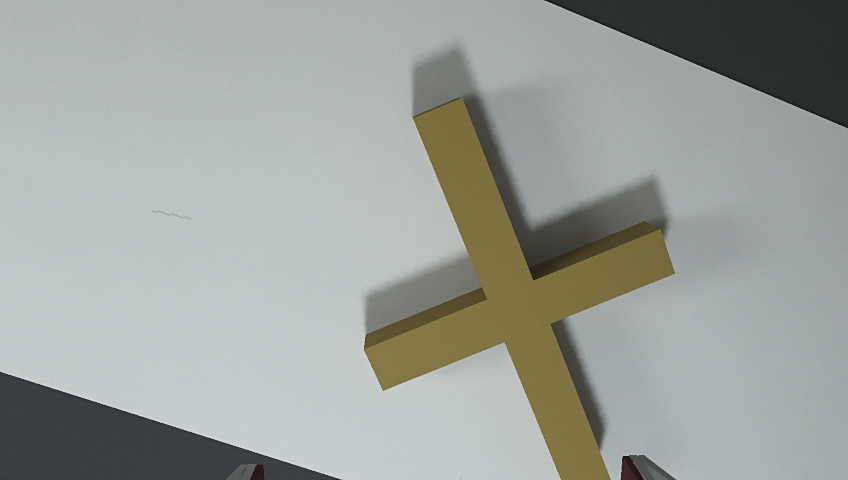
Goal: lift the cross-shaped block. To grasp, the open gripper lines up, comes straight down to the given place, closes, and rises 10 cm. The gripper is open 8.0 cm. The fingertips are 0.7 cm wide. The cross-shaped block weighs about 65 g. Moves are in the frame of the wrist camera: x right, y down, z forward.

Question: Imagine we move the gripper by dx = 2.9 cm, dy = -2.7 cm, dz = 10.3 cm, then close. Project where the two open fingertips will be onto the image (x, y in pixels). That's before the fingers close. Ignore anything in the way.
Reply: [408, 308] and [616, 306]

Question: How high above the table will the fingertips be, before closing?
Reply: 0.8 cm

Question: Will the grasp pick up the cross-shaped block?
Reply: Yes.

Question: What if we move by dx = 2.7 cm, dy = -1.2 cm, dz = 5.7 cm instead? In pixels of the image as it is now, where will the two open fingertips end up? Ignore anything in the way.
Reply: [397, 372] and [651, 367]

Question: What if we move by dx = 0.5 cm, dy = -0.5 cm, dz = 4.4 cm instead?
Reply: [319, 405] and [593, 399]

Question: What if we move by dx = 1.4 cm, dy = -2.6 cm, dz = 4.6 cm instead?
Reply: [352, 333] and [621, 329]

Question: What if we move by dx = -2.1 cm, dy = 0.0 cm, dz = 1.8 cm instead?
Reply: [197, 452] and [516, 445]

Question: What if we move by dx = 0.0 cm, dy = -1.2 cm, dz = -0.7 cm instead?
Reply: [256, 435] and [631, 427]

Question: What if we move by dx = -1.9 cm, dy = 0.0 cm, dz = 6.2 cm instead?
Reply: [253, 406] and [504, 401]
